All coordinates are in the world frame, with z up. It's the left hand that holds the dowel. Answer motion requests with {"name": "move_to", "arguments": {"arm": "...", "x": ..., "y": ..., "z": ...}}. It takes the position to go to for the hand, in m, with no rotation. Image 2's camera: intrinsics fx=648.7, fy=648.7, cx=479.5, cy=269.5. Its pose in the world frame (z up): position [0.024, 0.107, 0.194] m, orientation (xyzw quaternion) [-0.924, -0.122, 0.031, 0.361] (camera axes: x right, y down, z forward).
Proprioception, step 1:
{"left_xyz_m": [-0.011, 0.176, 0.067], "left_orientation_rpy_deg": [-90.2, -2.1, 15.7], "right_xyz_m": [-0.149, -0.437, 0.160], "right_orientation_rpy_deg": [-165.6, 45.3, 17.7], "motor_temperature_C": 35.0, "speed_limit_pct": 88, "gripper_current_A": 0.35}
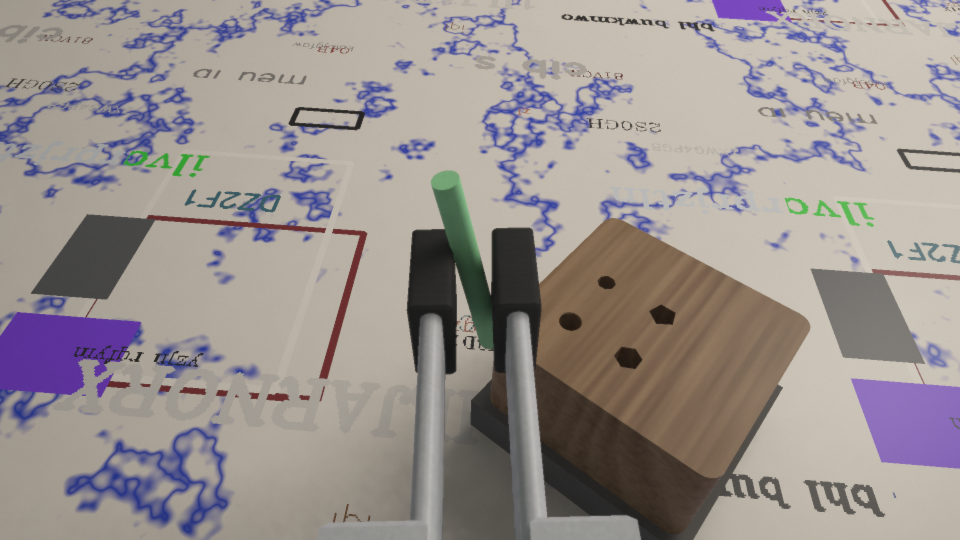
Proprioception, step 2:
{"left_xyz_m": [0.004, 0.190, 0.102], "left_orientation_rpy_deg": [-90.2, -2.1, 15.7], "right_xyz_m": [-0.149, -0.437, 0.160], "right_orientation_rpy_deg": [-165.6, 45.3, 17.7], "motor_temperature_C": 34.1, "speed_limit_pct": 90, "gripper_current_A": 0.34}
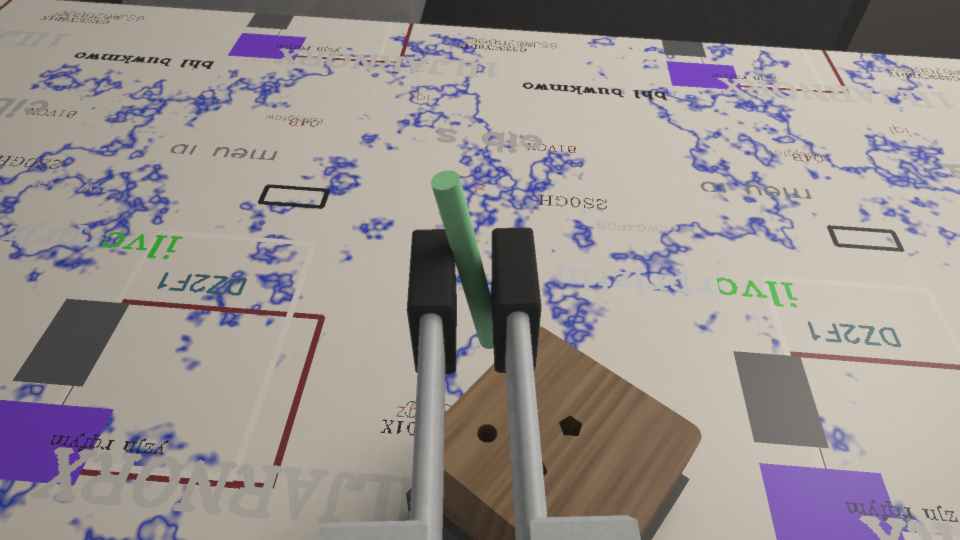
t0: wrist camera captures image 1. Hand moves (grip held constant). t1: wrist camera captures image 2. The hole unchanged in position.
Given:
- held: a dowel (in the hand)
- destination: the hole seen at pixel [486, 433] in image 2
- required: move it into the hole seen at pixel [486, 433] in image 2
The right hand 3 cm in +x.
{"name": "move_to", "arguments": {"arm": "right", "x": -0.119, "y": -0.437, "z": 0.160}}

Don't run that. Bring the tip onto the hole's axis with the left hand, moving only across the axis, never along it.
{"name": "move_to", "arguments": {"arm": "left", "x": 0.005, "y": 0.191, "z": 0.102}}
